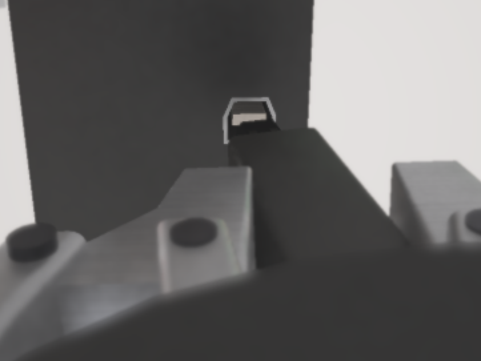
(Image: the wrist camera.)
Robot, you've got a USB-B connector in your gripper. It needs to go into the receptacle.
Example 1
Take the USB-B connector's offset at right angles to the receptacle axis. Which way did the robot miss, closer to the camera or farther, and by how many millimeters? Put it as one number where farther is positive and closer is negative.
-1.3 mm

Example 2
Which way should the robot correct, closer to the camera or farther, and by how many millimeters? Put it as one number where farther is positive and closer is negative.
+1.3 mm

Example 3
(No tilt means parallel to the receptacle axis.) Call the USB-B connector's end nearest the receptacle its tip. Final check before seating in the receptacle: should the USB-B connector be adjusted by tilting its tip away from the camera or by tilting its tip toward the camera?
It should be adjusted by tilting its tip 1.7° away from the camera.

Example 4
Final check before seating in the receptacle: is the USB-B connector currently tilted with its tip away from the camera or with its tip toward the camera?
It is tilted with its tip 1.7° toward the camera.

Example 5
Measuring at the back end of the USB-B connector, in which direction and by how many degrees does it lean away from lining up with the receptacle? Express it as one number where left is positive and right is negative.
-6.4°

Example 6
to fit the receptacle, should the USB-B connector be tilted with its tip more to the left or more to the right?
right
